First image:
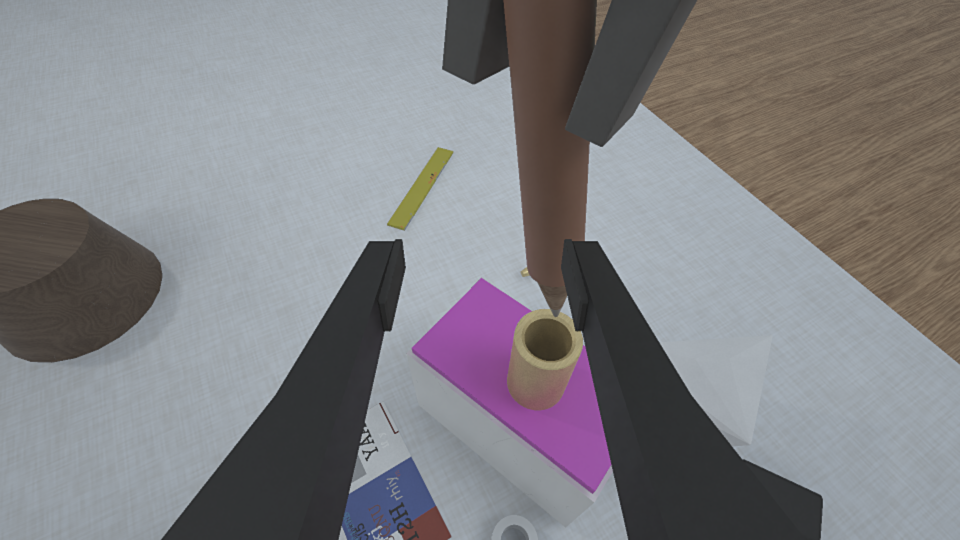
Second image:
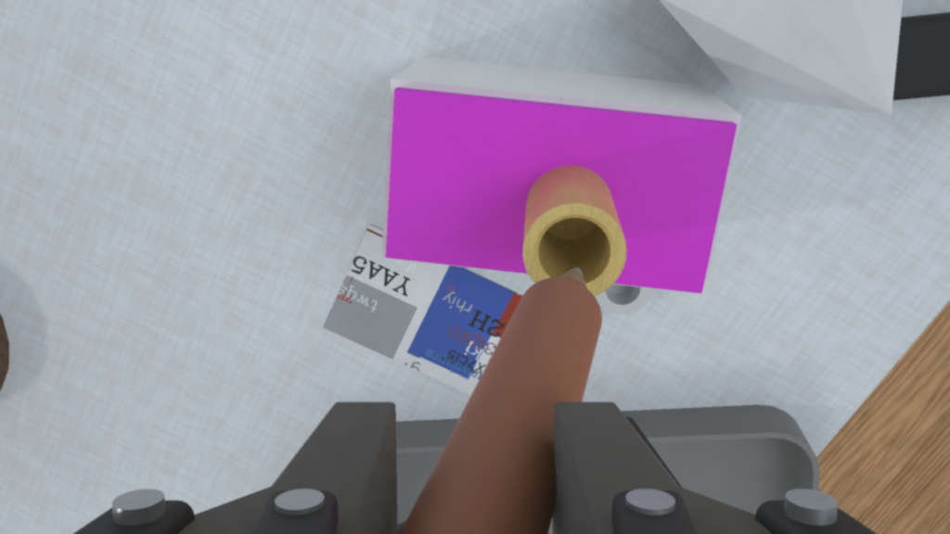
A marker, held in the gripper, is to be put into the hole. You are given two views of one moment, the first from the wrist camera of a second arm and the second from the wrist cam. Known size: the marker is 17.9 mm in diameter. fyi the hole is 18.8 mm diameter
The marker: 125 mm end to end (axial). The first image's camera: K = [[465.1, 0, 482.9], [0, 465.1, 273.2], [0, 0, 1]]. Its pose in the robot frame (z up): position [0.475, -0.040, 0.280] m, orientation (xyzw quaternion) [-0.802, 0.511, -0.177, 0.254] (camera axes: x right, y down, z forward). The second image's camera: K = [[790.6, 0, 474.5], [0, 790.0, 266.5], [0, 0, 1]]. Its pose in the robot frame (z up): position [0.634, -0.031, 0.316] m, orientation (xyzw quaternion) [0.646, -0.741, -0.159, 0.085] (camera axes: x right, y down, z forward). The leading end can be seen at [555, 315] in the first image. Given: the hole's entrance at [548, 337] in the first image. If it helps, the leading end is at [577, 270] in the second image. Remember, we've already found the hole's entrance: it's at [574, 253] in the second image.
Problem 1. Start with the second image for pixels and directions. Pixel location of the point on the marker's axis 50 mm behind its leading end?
[540, 366]
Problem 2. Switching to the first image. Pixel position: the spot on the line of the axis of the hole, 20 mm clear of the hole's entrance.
[556, 310]
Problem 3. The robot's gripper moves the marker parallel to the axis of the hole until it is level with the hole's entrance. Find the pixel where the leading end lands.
[549, 335]
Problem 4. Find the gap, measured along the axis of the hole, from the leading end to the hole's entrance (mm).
15.5 mm
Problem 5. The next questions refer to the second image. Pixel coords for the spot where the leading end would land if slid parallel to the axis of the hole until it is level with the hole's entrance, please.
[574, 249]
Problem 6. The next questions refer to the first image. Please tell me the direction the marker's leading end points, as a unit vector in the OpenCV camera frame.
[0.13, 0.65, 0.75]
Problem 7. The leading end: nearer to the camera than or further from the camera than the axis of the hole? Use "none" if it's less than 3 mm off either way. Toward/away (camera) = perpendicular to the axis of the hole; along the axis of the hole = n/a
none
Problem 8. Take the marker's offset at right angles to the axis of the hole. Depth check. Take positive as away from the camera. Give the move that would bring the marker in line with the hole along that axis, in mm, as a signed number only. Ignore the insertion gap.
-1.0
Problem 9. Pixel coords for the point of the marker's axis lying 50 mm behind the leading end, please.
[553, 212]
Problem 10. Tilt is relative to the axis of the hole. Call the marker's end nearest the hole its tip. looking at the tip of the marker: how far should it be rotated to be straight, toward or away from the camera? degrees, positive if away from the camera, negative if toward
+2°
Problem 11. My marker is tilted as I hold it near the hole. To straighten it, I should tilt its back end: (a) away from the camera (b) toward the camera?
b
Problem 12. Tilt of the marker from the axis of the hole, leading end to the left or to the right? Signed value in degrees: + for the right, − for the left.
+10
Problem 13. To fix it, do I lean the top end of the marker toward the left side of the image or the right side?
Right side
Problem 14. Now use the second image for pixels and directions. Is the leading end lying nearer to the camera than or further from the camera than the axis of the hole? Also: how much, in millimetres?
Nearer, 1.0 mm
